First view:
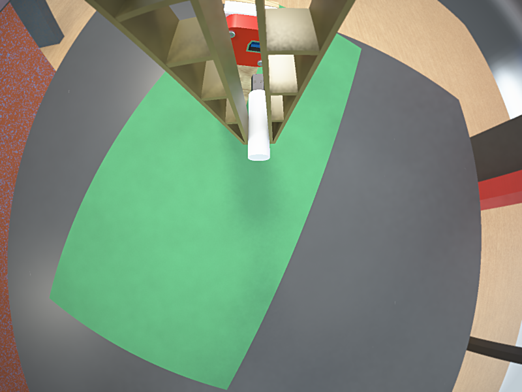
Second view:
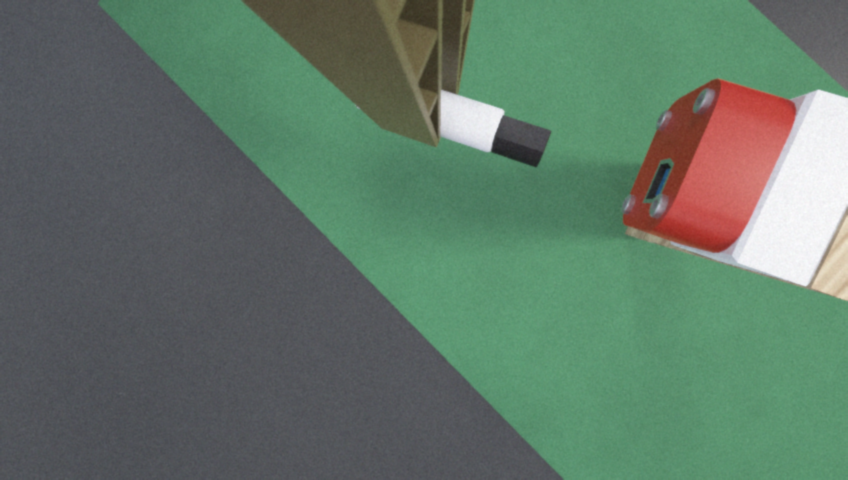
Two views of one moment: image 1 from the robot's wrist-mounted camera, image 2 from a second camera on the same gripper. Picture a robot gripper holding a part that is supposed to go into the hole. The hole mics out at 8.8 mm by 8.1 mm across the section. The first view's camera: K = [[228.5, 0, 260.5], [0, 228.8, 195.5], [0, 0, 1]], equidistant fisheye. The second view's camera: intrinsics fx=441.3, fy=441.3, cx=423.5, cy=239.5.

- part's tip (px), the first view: (258, 77)
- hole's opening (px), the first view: (256, 46)
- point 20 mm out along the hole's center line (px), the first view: (256, 69)
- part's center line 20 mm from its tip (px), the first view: (258, 107)
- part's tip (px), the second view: (545, 147)
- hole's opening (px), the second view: (659, 181)
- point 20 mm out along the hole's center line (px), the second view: (575, 153)
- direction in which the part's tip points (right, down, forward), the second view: [0.93, 0.35, -0.15]
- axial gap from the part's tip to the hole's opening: 27 mm
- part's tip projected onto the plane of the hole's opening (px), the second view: (659, 185)
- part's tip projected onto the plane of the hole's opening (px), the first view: (258, 45)
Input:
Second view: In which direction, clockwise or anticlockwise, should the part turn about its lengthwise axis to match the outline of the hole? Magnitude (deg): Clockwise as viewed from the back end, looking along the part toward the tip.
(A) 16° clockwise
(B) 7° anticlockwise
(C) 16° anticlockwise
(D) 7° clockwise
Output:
A
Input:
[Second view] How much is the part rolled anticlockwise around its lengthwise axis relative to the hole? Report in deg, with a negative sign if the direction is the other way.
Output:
16
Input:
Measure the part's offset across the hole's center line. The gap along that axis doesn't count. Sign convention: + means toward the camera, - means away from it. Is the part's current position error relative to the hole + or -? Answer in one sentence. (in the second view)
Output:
The error is +.
